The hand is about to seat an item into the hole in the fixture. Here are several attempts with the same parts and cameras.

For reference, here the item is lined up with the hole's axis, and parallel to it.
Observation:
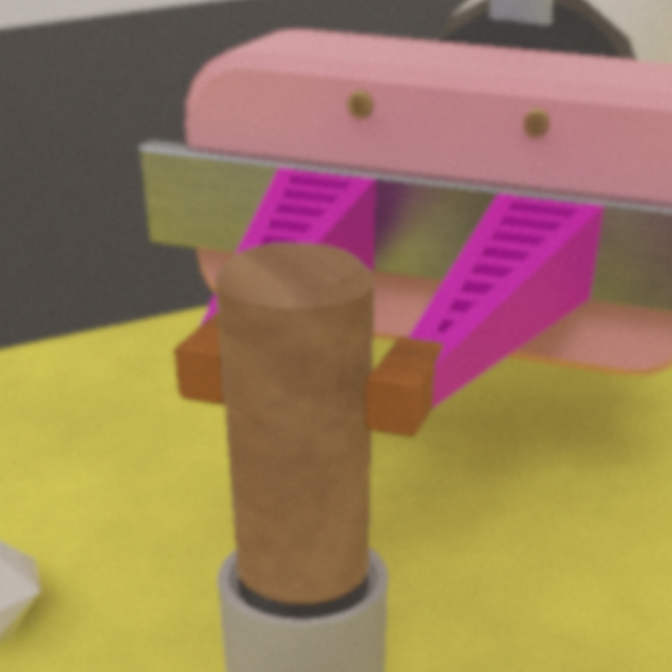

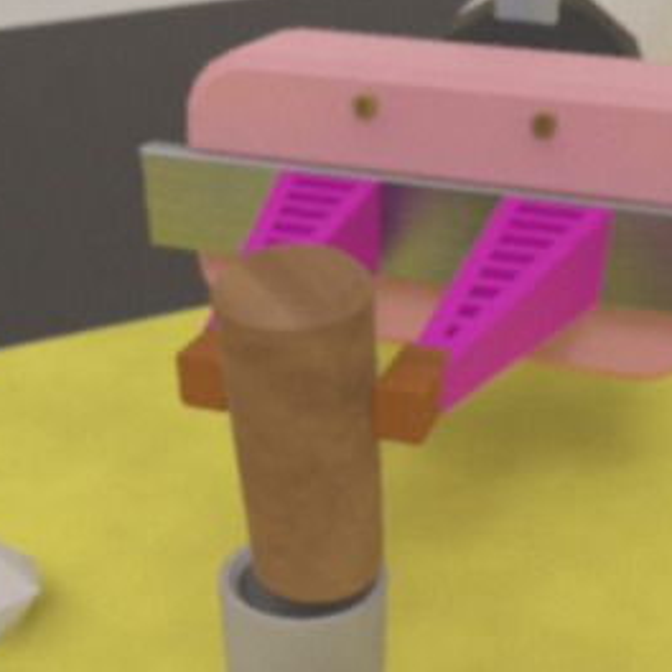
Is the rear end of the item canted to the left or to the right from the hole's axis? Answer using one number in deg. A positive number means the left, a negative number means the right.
+4
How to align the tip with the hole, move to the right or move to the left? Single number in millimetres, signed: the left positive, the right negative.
+2.7
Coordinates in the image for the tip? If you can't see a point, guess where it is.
(319, 566)
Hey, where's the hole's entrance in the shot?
(303, 574)
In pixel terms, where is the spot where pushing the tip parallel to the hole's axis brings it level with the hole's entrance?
(319, 573)
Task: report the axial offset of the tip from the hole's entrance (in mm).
1.4

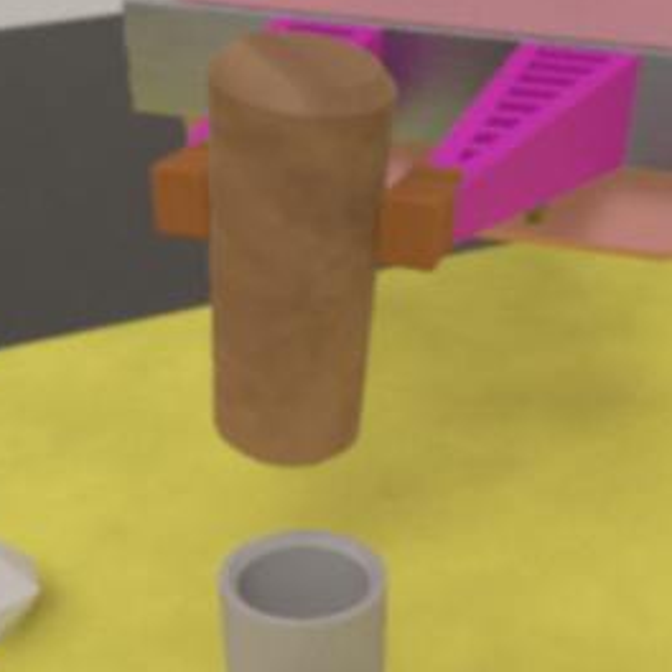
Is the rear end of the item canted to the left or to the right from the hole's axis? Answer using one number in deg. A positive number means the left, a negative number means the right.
-4
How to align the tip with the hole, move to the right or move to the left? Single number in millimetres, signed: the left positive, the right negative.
-1.8
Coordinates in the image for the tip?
(286, 431)
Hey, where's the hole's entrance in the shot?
(303, 574)
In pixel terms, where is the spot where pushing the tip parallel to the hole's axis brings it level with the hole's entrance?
(292, 578)
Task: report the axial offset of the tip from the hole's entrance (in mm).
25.8

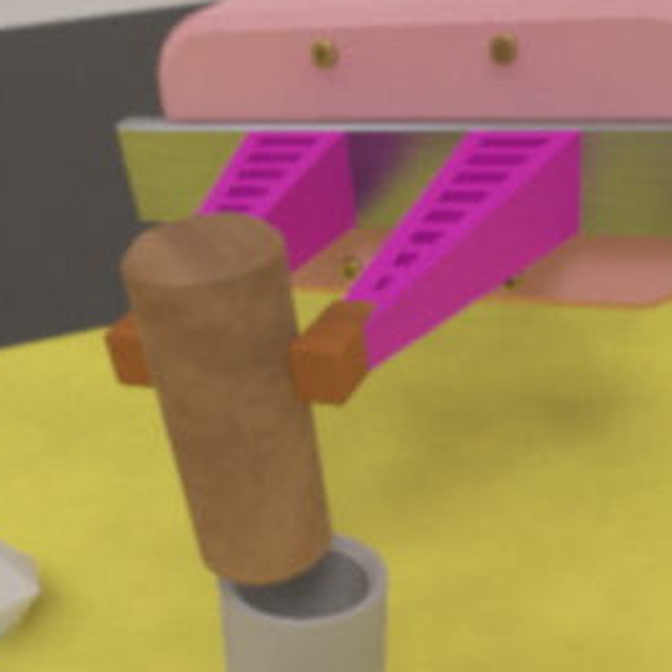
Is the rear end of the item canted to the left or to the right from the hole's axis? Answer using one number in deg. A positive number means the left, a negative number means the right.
+8
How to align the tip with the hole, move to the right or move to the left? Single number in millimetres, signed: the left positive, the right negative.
-5.3
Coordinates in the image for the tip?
(268, 552)
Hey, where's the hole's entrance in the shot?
(303, 574)
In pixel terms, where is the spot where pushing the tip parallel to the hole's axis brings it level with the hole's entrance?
(270, 574)
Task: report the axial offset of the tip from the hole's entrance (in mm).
4.3

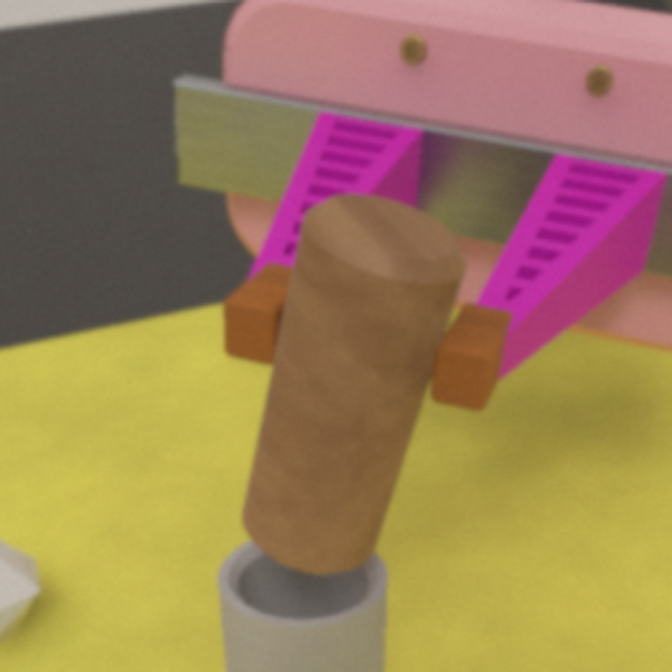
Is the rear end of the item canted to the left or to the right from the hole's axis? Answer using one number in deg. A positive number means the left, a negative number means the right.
-13
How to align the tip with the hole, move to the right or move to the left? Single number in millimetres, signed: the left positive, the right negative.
+0.8
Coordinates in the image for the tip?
(307, 537)
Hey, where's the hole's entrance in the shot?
(303, 574)
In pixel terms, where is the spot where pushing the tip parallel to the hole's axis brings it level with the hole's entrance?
(308, 583)
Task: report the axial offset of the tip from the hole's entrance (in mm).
8.6

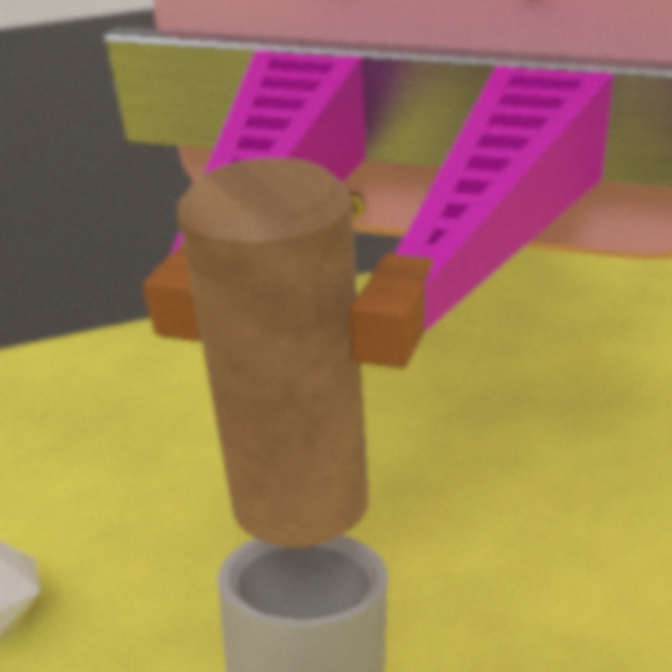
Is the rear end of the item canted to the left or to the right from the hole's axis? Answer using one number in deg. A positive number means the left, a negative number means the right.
+4
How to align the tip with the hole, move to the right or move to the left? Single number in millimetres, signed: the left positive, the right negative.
+0.1
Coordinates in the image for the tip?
(302, 511)
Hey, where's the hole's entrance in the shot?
(303, 574)
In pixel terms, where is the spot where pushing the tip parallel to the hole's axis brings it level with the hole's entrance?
(303, 575)
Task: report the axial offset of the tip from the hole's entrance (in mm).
11.7

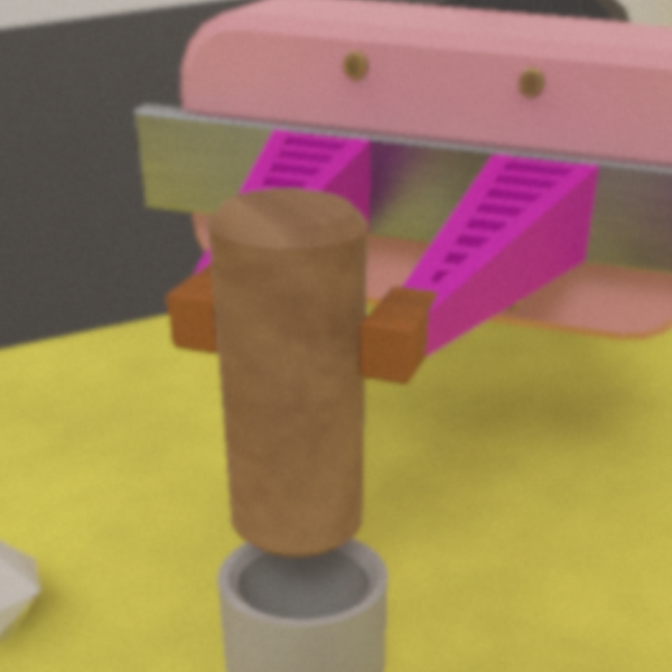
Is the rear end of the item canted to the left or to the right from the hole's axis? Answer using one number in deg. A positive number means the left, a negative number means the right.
0
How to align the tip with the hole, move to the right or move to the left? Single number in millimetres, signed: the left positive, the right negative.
-0.7
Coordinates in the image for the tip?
(297, 528)
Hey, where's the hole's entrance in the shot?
(303, 574)
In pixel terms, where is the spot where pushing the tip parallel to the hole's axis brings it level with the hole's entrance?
(298, 558)
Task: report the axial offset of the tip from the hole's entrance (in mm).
5.9

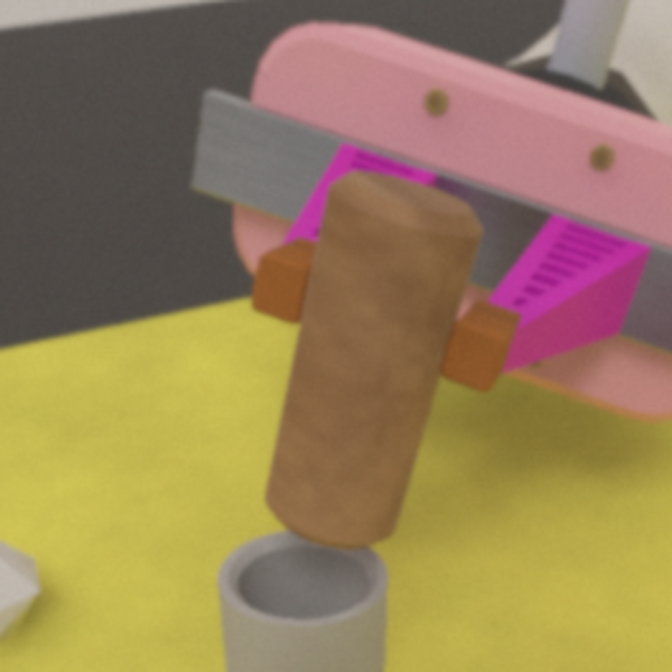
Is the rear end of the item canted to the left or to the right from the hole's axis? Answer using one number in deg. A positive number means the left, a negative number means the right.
-13
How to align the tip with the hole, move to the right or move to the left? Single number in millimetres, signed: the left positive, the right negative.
+4.1
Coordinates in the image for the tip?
(328, 520)
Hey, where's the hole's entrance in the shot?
(303, 574)
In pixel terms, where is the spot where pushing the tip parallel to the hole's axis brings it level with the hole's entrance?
(328, 570)
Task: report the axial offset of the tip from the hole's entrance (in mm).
9.4
